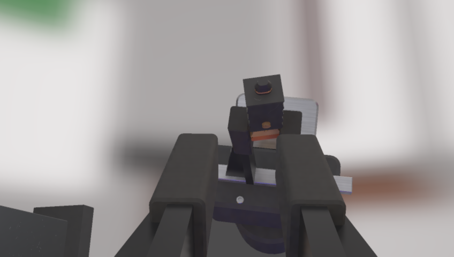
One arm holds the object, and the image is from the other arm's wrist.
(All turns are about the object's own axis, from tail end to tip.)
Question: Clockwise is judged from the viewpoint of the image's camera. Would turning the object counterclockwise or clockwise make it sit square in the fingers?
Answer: clockwise
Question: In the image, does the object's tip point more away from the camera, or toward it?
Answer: toward
